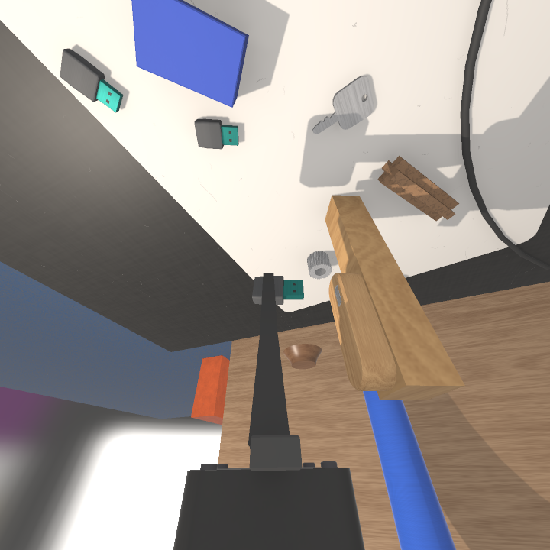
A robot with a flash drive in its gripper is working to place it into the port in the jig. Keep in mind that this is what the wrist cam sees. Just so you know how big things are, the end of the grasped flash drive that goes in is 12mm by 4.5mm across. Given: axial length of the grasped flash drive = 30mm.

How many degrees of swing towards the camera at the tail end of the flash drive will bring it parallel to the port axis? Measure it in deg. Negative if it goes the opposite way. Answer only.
8
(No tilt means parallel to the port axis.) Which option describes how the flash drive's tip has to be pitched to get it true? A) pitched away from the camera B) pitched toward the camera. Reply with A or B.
A
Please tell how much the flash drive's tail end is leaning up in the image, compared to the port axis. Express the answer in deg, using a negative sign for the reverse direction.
-2
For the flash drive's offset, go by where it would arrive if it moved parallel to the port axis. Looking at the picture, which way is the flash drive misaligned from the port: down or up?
Up
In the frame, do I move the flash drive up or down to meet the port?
down
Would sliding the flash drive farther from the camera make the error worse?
No
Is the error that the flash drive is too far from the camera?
No
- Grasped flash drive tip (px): x=303, y=289
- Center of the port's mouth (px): x=338, y=295
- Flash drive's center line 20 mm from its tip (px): x=270, y=289
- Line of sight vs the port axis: 70°
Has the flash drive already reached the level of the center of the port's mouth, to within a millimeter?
No
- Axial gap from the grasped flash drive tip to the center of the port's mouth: 22.9 mm
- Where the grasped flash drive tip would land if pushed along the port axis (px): x=340, y=290
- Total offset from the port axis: 5.3 mm
